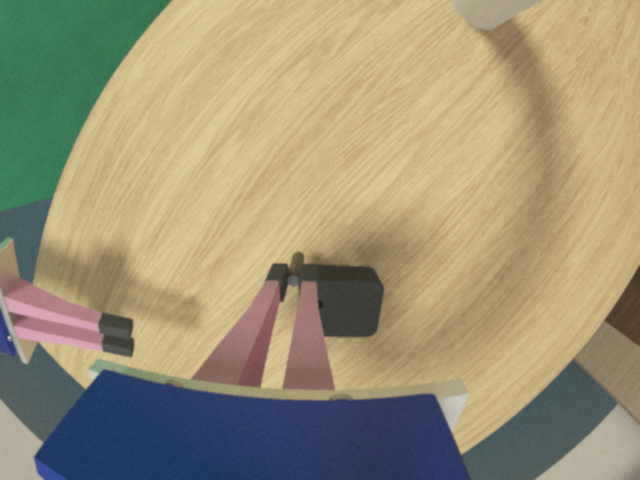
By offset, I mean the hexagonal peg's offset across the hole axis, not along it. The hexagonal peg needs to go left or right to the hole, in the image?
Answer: Right

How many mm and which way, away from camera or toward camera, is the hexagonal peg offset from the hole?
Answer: 40.4 mm toward the camera.

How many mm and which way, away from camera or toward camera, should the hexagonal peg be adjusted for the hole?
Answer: 40.4 mm away from the camera.

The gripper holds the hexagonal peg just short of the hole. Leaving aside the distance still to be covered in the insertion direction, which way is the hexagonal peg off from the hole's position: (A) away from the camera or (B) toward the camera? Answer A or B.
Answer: B
